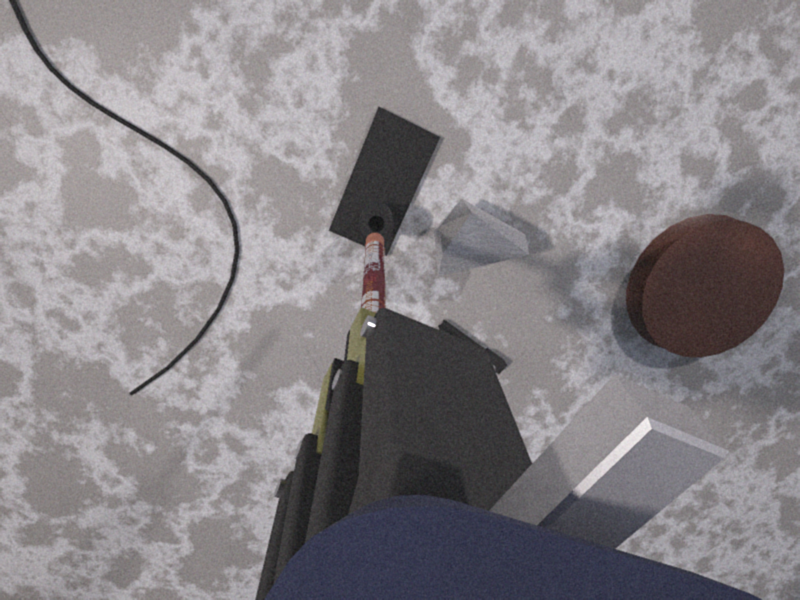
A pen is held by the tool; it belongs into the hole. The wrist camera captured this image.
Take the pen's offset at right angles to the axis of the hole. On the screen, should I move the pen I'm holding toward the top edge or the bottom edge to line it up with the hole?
top
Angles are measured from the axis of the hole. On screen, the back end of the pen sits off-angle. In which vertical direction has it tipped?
Down
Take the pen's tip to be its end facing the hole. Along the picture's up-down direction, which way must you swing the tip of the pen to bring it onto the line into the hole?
Downward
